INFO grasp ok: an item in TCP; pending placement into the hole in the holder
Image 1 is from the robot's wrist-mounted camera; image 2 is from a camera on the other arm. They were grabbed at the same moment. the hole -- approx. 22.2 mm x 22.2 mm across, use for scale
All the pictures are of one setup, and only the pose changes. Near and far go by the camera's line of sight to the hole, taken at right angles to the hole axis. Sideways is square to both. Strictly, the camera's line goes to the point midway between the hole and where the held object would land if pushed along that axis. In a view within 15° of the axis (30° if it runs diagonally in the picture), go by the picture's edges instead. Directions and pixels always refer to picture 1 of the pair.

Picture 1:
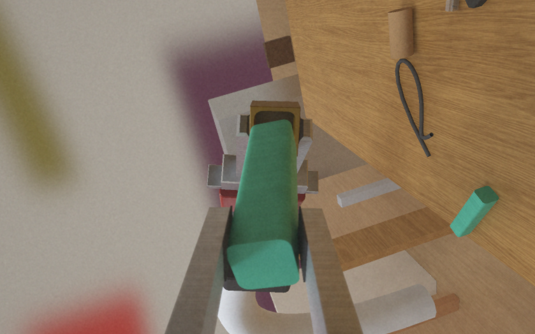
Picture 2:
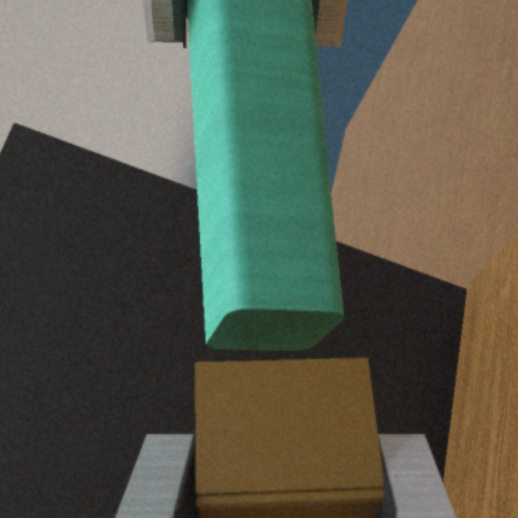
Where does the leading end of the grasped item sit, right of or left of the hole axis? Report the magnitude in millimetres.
left, 0.3 mm
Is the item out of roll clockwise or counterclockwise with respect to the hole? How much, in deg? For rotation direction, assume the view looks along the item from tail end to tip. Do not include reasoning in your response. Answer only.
counterclockwise, 14°
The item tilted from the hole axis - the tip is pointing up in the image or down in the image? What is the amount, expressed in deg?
up, 15°
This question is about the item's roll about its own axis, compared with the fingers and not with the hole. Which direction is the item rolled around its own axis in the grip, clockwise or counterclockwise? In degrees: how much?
counterclockwise, 14°
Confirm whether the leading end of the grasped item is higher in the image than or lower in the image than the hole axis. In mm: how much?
lower, 1.8 mm
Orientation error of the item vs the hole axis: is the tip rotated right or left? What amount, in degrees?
right, 2°
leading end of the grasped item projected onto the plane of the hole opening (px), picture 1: (273, 135)

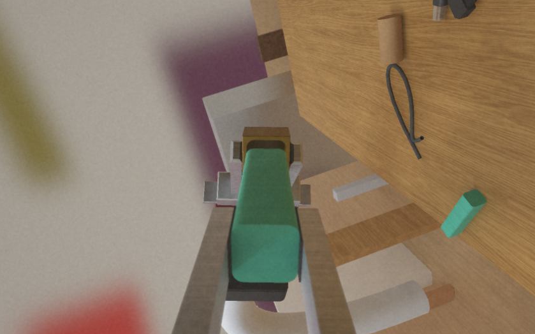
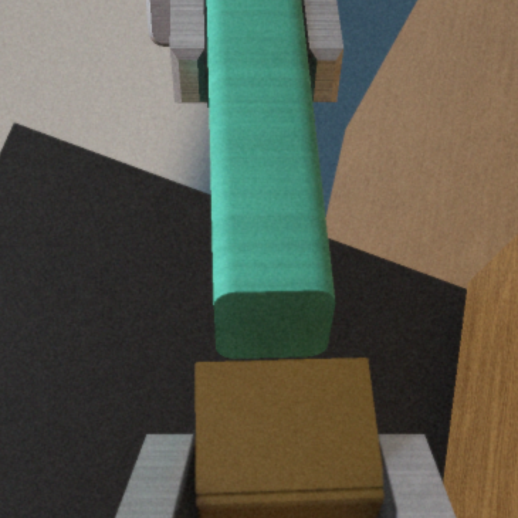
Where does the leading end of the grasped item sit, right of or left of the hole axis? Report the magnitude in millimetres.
0.0 mm
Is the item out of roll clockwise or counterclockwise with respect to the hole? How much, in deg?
0°
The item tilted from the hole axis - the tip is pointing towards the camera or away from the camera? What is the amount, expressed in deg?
0°
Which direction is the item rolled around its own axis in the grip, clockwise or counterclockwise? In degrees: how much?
0°
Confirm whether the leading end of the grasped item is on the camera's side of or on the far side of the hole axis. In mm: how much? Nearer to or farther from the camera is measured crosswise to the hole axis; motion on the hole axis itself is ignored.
0.0 mm
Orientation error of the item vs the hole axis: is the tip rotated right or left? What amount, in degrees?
0°
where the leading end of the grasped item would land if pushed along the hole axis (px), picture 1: (266, 159)

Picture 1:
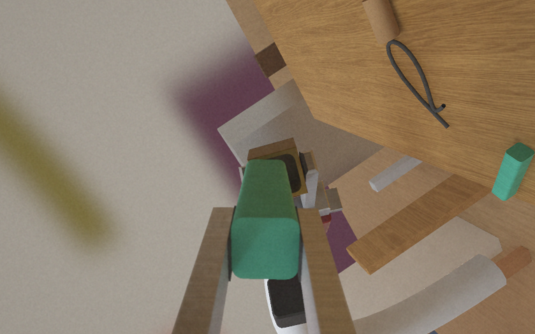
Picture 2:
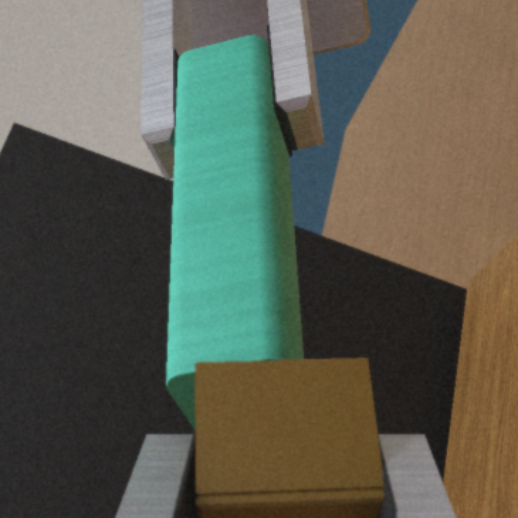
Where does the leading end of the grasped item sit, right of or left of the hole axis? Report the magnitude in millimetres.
left, 6.6 mm
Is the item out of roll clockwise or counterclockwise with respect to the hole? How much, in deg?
clockwise, 16°
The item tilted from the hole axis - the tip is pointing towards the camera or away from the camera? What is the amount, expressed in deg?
away, 3°
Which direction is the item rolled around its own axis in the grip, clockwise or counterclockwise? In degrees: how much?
0°
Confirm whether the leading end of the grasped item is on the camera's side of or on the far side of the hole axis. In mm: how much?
far side, 0.4 mm
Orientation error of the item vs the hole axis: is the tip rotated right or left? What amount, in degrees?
0°
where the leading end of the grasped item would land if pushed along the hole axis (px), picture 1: (265, 178)

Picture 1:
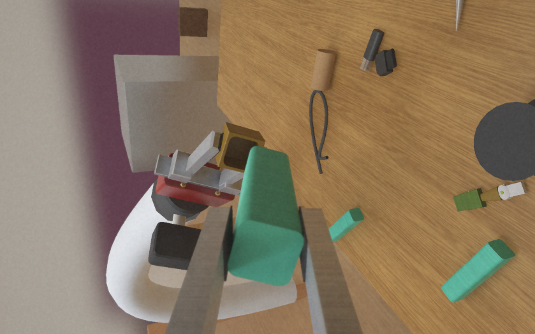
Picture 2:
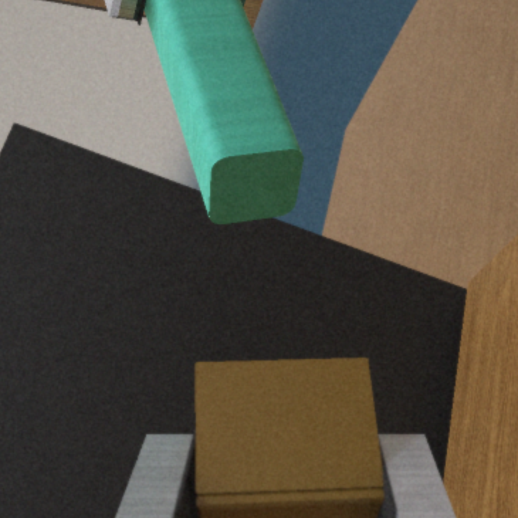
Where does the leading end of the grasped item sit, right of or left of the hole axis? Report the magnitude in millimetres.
right, 9.6 mm
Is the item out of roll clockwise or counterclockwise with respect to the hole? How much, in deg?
counterclockwise, 4°
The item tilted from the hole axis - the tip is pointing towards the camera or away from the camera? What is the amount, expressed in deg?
away, 8°
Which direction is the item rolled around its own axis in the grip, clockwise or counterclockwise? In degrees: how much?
clockwise, 15°
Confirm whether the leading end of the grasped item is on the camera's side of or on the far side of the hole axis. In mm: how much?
camera's side, 11.9 mm
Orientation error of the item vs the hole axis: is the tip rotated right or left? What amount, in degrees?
right, 9°
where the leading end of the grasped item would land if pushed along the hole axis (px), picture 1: (247, 133)

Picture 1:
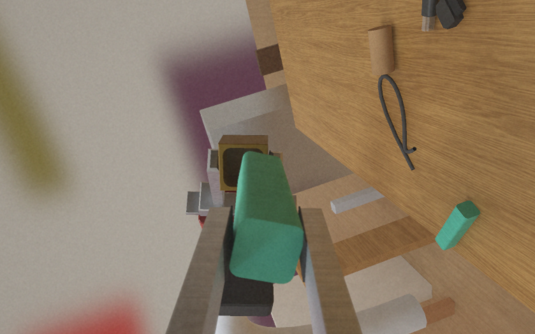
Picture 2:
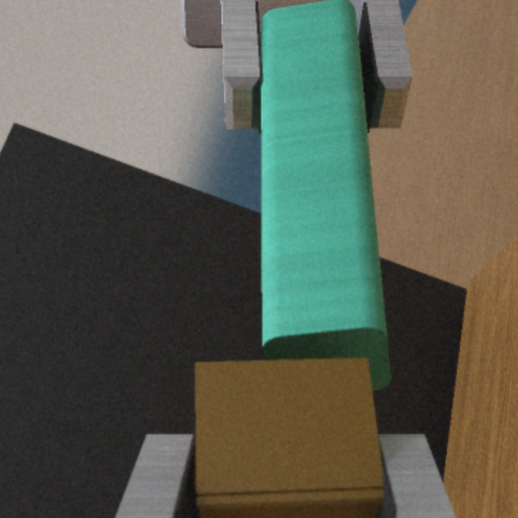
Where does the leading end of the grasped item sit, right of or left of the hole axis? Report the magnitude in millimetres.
right, 9.1 mm
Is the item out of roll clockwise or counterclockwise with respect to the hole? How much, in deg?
clockwise, 12°
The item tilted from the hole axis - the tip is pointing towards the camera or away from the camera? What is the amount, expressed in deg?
away, 1°
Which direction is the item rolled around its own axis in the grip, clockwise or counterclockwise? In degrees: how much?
clockwise, 12°
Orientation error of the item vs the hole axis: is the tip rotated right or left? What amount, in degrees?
left, 2°
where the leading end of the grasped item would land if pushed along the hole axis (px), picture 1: (259, 169)

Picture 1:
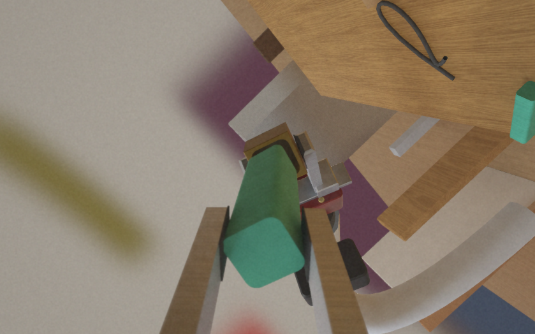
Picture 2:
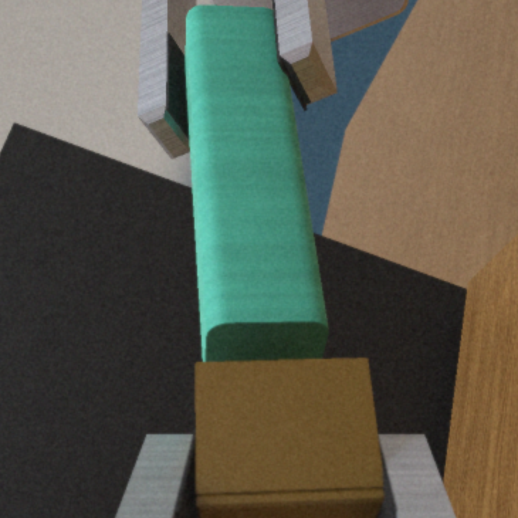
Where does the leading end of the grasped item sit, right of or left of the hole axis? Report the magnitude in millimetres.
left, 2.1 mm
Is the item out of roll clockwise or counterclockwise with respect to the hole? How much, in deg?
counterclockwise, 4°
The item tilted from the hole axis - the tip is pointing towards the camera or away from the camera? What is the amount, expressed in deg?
0°
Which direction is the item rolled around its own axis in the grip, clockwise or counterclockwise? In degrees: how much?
counterclockwise, 31°
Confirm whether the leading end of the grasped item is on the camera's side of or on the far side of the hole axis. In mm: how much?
camera's side, 0.2 mm
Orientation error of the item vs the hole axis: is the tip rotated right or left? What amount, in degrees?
right, 3°
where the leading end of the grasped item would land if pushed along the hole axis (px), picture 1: (272, 162)
